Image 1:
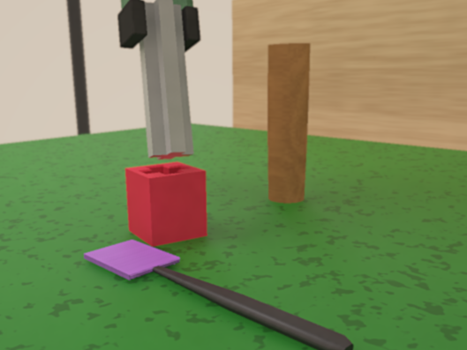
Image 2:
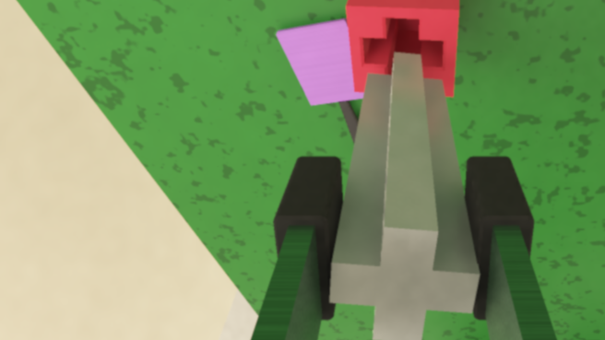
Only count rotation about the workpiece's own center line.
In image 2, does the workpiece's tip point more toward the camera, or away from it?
away
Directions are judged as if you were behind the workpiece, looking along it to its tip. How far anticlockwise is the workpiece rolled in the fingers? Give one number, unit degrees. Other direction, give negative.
-5.7
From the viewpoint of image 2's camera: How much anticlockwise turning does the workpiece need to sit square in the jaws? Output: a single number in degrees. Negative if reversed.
5.7
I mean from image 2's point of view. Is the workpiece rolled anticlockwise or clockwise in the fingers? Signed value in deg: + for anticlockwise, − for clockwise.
-5.7
